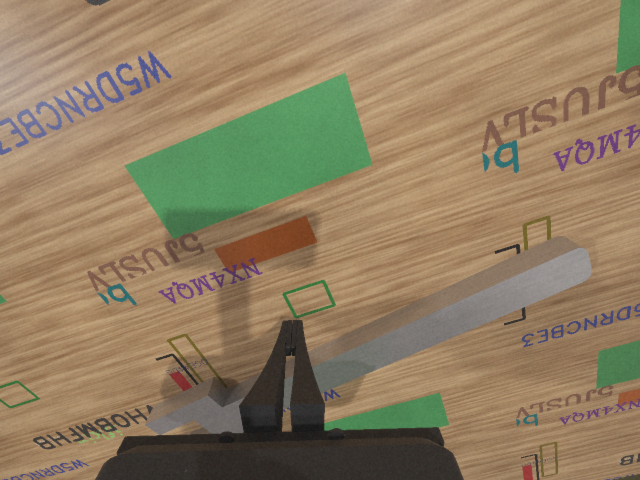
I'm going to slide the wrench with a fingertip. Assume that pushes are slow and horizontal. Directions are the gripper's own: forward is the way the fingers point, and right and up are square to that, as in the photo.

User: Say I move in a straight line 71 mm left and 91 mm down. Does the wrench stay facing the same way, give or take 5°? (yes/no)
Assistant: no

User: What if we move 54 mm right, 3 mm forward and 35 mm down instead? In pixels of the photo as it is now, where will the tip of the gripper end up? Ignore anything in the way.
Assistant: [390, 364]

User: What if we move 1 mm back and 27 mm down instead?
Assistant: [294, 362]
